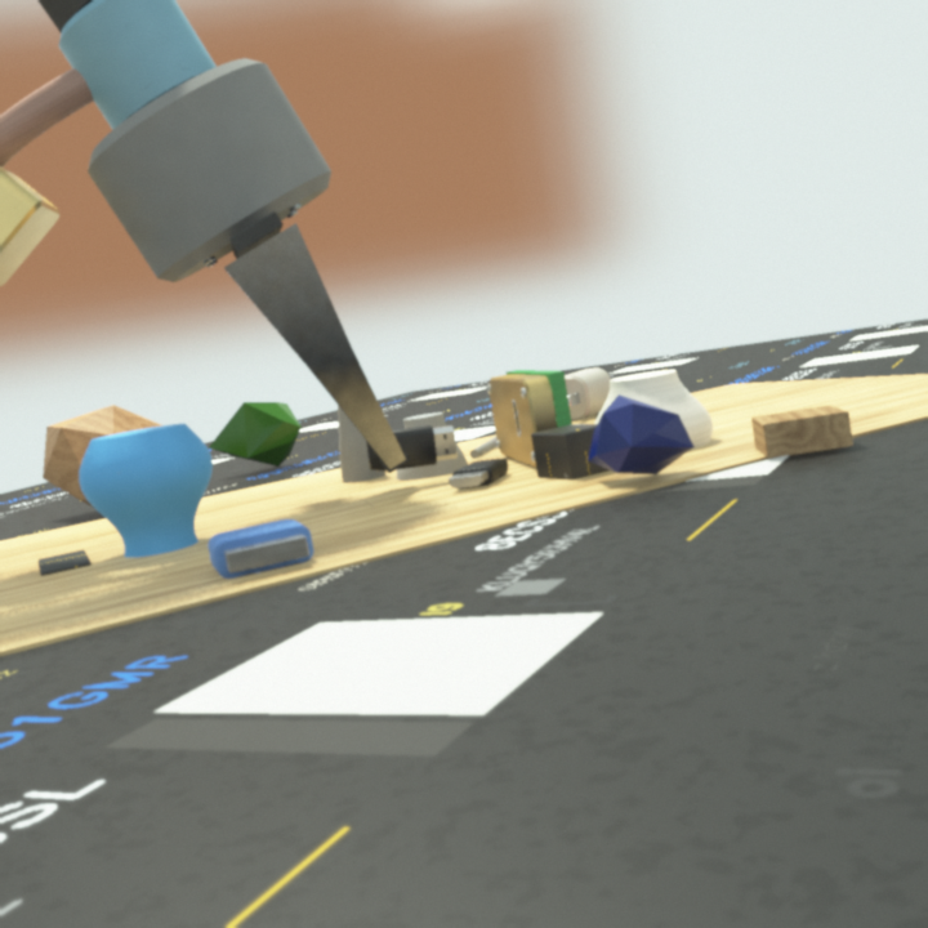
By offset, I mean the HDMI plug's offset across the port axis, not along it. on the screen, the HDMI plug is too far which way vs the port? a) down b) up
a
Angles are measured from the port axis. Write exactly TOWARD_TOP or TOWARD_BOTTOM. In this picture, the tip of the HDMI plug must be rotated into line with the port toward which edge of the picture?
TOWARD_TOP
